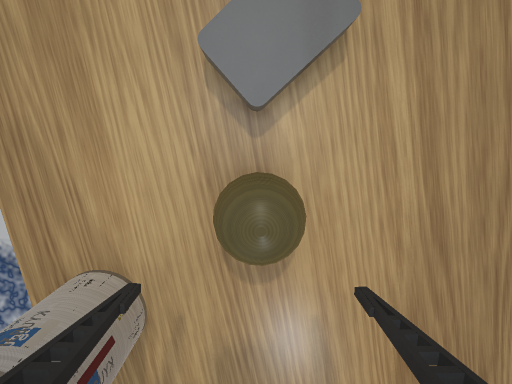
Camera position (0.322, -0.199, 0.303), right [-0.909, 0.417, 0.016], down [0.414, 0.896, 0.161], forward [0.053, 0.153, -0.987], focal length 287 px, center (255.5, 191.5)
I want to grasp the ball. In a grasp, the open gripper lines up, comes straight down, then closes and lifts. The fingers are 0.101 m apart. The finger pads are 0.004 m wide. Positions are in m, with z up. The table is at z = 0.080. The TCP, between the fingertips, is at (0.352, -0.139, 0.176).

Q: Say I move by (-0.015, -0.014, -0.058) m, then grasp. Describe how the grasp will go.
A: It's held firmly, and lifts cleanly.
